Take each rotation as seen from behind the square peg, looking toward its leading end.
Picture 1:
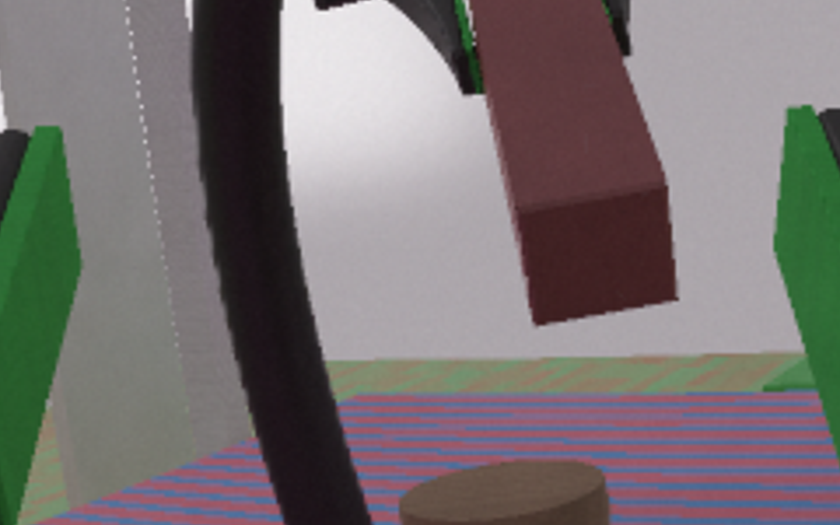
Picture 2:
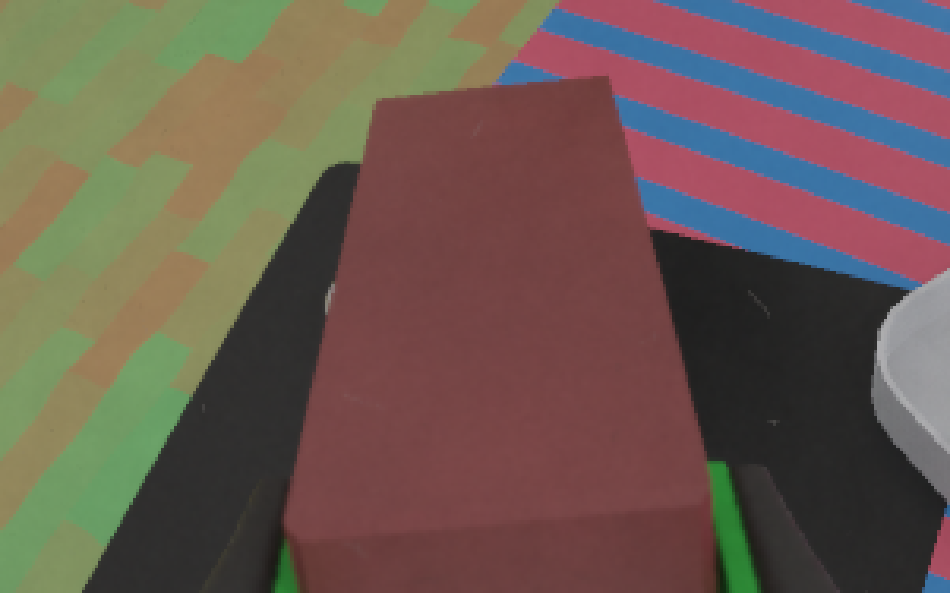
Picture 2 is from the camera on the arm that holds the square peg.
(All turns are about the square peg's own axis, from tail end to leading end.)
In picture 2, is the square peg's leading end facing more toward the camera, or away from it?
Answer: away
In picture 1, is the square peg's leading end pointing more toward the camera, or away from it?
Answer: toward
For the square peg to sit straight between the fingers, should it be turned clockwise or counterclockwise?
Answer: clockwise
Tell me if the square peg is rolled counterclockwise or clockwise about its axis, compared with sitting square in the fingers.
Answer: counterclockwise
